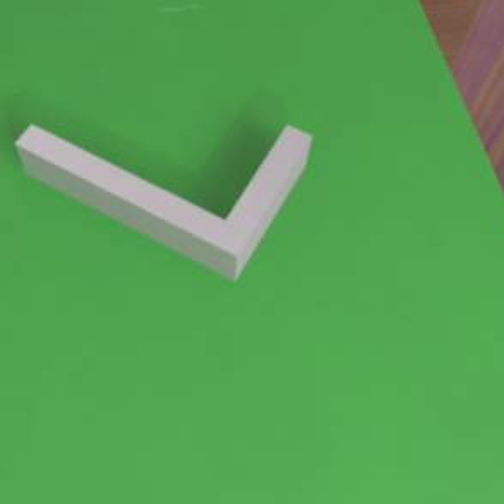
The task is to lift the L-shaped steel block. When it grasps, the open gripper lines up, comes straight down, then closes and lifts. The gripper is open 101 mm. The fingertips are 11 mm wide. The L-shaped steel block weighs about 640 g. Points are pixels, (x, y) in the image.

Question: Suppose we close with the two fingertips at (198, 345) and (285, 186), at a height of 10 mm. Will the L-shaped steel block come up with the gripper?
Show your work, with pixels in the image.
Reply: Way in: a finger hits the L-shaped steel block at (292, 168).
Answer: No
